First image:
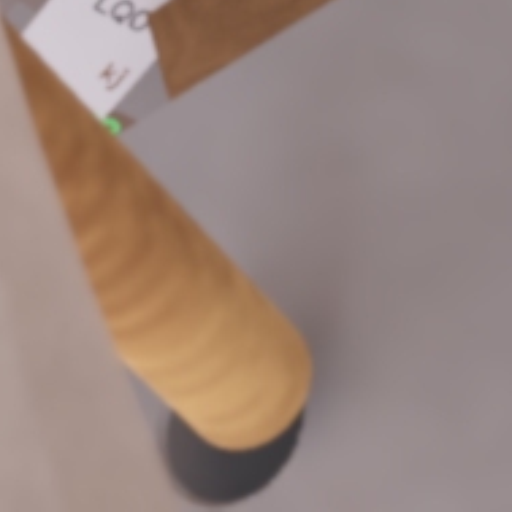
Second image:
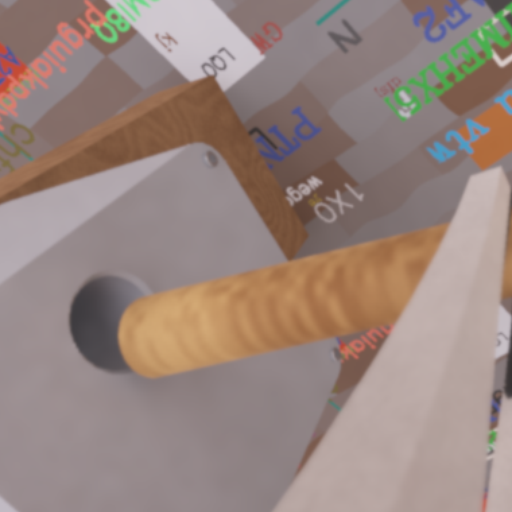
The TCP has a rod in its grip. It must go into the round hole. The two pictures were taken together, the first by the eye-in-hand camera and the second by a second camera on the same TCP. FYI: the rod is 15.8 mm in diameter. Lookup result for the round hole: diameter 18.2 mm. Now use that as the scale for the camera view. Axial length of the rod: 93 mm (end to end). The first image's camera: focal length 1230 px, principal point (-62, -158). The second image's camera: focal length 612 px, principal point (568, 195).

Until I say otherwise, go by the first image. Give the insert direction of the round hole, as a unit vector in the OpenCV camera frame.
[0.65, 0.67, 0.36]
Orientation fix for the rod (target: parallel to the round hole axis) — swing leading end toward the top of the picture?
Yes
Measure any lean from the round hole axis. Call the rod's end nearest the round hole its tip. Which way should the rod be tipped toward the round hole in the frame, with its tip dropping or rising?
rising
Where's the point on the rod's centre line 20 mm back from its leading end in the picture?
(148, 280)
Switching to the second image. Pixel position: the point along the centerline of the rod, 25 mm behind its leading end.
(272, 308)
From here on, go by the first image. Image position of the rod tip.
(247, 379)
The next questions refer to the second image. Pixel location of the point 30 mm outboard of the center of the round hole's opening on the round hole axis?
(260, 281)
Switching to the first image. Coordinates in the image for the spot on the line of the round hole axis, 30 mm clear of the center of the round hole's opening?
(68, 276)
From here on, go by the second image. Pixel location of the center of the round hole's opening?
(119, 321)
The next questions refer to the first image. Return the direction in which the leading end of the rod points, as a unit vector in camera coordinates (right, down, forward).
[0.62, 0.69, 0.37]
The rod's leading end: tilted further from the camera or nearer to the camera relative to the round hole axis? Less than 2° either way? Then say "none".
none
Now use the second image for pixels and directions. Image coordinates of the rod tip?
(154, 336)
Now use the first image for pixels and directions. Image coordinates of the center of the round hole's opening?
(227, 418)
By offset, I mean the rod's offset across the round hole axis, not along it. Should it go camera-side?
No.
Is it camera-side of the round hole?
Yes.
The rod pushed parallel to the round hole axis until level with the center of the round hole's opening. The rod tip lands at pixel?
(266, 396)
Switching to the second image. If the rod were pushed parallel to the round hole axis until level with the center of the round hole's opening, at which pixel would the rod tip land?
(136, 340)
